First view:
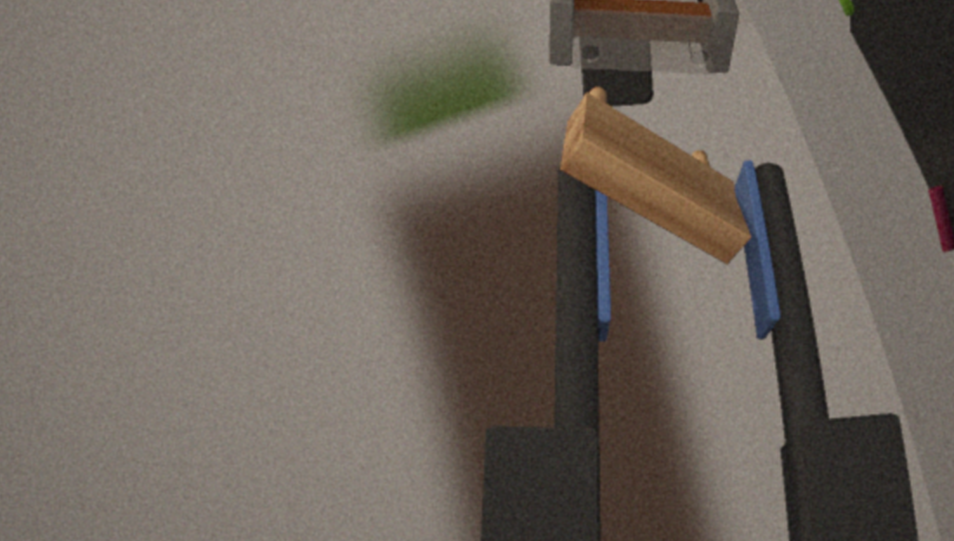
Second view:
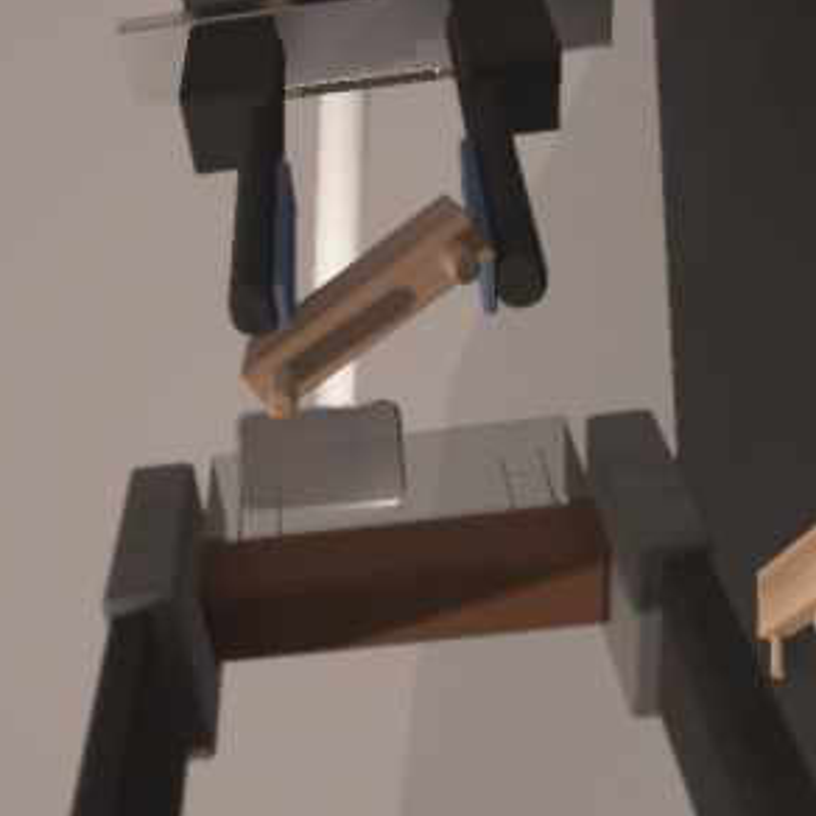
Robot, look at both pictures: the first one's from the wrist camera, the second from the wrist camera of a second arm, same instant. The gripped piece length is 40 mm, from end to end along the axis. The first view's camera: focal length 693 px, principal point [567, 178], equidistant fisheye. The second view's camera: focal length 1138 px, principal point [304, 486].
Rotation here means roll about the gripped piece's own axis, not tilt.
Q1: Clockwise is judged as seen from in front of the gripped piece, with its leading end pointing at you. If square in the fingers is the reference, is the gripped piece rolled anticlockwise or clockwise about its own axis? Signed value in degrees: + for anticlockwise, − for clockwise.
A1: 30.1

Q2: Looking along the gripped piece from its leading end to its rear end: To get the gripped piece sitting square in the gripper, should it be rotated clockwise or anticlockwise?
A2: clockwise

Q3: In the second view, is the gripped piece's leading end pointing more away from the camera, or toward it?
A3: toward
